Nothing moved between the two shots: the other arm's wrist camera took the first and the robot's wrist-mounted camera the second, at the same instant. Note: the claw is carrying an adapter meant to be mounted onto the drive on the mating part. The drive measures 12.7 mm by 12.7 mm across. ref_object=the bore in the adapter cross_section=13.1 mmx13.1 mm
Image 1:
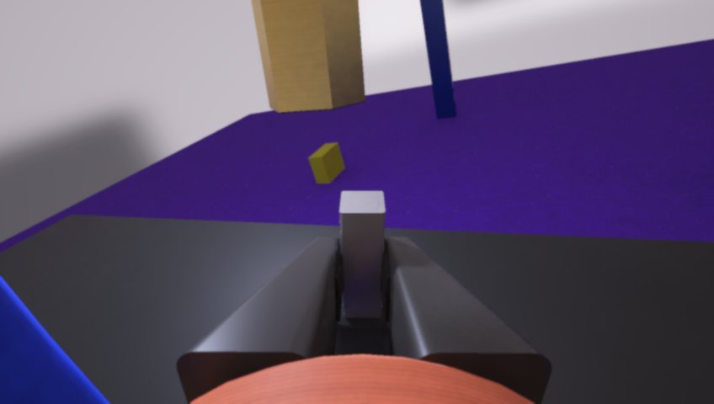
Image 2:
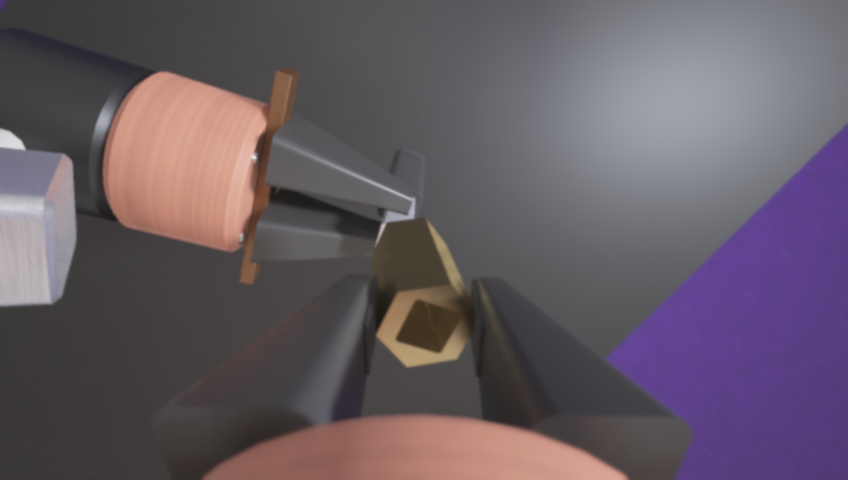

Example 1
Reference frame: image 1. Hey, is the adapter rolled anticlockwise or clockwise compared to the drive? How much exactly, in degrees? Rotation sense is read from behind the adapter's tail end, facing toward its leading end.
6° clockwise
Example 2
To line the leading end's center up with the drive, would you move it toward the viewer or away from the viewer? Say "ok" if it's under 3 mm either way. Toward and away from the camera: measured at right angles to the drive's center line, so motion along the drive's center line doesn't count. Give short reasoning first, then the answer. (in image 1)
Image 1: leading end at [316, 105], drive at [362, 201]
Image 2: leading end at [409, 249], drive at [393, 241]
Let g be the gap along the axis, d the offset away from image 1's camera, and s the offset to the right in image 1
s ≈ -11.6 mm
In image 1 it looks 25.2 mm out along the axis: 0.86 g + 0.5 d + 0.03 s = 25.2
In image 2 it looks 5.9 mm across the axis (right is positive): 1.0 d - 0.07 s = 5.9
Solving: g = 26.7 mm, d = 5.1 mm
Answer: toward
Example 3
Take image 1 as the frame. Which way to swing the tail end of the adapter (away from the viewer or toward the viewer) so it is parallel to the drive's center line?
toward
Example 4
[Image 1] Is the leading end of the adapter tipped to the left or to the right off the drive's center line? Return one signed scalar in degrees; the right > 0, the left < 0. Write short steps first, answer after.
Leading end at [316, 105]
20 mm back along its center line: [306, 20]
If it were straight, that would be at [310, 19]
The difference has a component of 5.5 px to the left
At about 4.23 px/mm, that's 5.5 / 4.23 = 1.3 mm
Its tail end leans asin(1.3 / 20) = 4° that way, so its leading end points to the right
Answer: 4
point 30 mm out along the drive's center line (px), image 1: [362, 96]
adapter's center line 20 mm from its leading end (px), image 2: [416, 277]
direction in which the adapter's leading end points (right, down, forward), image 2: [-0.14, -0.41, 0.90]
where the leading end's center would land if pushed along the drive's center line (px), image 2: [412, 219]
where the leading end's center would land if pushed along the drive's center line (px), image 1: [322, 194]
